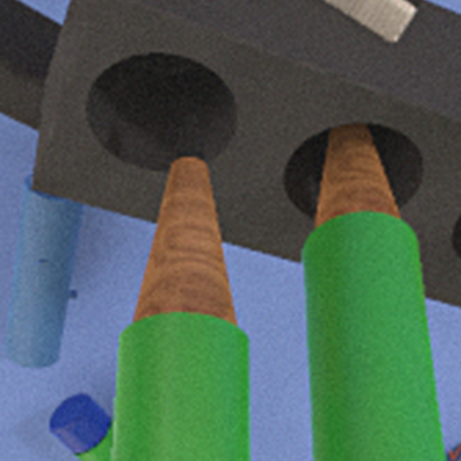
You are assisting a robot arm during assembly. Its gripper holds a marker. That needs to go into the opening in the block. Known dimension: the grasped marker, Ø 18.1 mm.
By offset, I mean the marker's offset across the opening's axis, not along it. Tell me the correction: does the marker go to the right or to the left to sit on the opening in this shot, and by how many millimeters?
To the left, 4 millimeters
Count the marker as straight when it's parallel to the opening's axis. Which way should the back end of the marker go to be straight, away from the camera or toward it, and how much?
Toward the camera, 8 degrees.
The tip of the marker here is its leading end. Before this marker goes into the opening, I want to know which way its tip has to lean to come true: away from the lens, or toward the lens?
Away from the lens
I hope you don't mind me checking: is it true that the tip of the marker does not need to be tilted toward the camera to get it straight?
Yes
